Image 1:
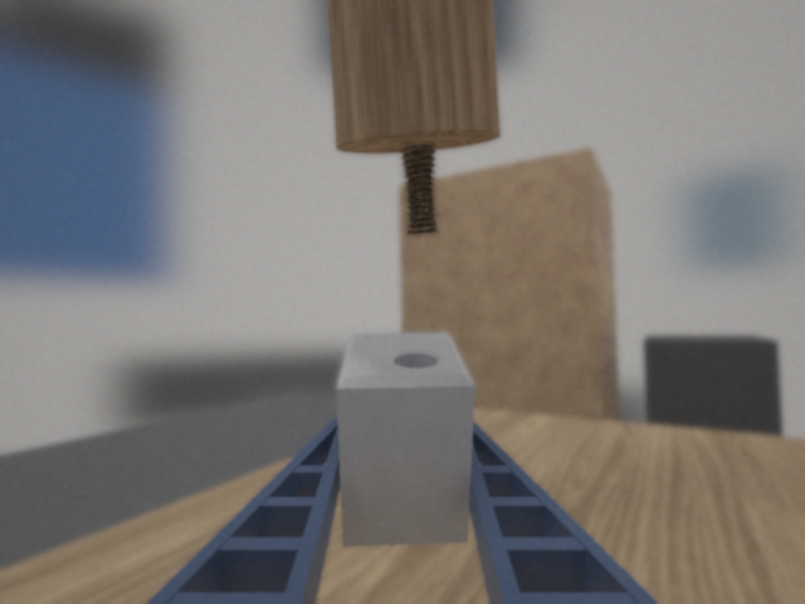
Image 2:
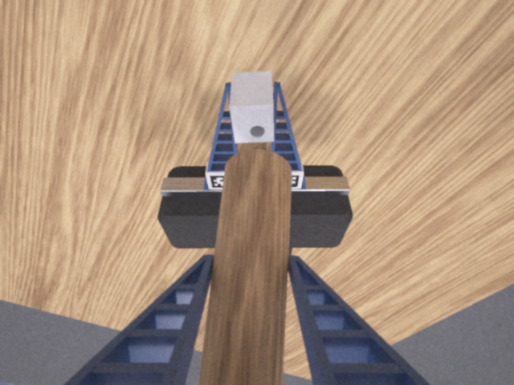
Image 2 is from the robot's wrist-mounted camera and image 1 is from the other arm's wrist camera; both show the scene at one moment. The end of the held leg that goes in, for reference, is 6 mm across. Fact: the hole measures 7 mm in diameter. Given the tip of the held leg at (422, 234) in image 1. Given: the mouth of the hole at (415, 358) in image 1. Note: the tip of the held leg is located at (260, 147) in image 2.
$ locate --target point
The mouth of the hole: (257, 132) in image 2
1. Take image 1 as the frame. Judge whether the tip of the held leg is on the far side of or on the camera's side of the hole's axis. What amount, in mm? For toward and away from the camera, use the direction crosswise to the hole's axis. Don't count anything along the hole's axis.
8 mm to the far side
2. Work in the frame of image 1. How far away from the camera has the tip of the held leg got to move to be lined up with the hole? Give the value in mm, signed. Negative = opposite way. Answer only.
-8
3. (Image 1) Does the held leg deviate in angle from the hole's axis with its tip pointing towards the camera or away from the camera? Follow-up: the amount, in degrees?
1° towards
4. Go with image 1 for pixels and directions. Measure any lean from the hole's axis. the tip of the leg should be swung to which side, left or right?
left
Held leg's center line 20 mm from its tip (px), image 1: (415, 104)
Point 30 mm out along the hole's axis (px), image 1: (417, 156)
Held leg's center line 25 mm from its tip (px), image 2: (256, 196)
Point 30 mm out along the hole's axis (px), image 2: (257, 182)
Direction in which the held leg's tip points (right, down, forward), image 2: [0.07, -0.80, 0.60]
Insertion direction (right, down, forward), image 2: [0.00, -0.81, 0.59]
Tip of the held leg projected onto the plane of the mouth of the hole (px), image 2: (260, 118)
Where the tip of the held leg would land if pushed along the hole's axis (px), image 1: (421, 341)
